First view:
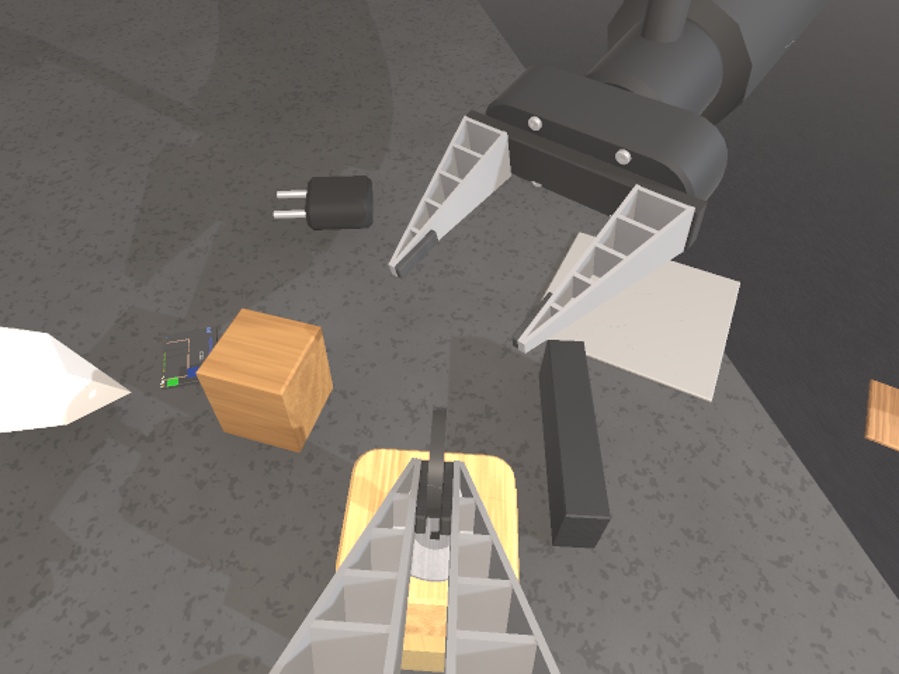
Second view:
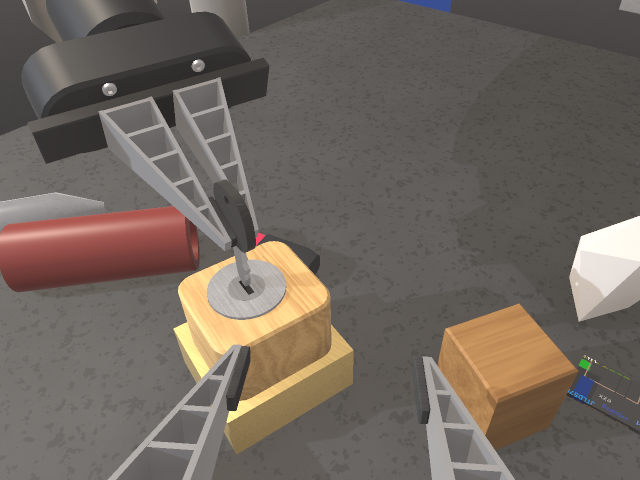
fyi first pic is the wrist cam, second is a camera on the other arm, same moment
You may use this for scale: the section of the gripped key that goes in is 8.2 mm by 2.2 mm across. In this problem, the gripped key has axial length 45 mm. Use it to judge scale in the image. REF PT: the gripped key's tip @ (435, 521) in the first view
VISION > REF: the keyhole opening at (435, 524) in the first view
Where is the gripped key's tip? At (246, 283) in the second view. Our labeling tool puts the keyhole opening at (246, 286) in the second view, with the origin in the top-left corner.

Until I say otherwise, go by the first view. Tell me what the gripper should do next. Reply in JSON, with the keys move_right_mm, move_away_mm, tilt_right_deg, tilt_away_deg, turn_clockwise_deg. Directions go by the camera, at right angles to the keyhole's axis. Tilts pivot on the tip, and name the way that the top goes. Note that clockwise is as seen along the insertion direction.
{"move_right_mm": 0.1, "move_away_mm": 0.0, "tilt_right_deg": 0, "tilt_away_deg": 0, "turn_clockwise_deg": 0}
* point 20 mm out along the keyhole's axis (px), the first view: (436, 491)
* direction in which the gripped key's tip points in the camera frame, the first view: [-0.02, 0.66, 0.75]
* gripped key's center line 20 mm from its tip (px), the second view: (239, 245)
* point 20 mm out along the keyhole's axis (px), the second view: (239, 248)
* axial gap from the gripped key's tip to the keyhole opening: 1.8 mm
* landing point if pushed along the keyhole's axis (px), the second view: (246, 286)
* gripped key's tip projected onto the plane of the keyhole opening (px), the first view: (435, 524)
